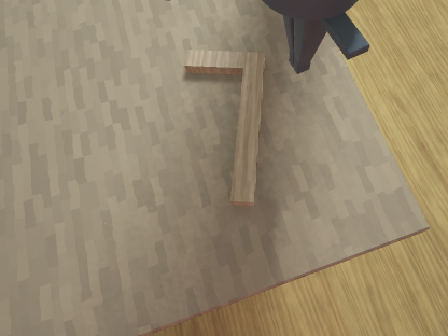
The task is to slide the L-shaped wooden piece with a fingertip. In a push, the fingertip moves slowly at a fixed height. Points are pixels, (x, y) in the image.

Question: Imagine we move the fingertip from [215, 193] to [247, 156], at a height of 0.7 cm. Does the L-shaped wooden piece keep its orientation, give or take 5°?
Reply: No
